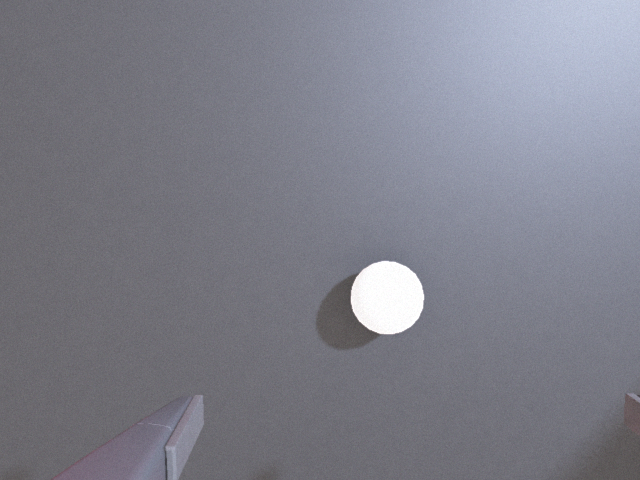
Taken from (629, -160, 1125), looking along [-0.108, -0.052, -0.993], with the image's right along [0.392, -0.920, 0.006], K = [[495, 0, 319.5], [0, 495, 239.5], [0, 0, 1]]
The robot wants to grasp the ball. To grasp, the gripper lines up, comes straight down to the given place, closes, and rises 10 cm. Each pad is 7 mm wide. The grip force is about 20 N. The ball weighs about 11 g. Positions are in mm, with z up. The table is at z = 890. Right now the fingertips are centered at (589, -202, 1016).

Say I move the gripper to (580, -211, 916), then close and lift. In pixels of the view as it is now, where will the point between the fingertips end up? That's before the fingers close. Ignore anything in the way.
(379, 329)

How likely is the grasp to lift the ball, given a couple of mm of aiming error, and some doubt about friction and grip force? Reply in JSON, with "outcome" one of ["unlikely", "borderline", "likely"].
{"outcome": "unlikely"}

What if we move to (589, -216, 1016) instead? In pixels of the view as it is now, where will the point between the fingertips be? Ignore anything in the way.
(467, 430)

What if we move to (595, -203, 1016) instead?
(428, 388)

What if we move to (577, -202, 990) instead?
(379, 404)
